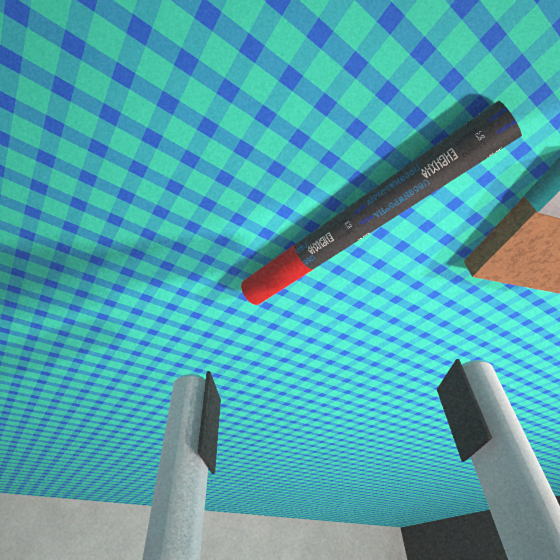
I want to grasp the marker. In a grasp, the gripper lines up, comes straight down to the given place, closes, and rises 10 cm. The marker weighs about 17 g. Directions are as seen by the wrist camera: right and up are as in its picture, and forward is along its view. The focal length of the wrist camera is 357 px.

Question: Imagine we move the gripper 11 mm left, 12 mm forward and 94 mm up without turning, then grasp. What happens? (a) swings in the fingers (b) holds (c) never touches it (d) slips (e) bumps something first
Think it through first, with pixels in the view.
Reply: Open fingertips: (193, 143) and (402, 133)
Their height above the table: 2 mm
Way in: a finger hits the marker at (432, 169).
Answer: e
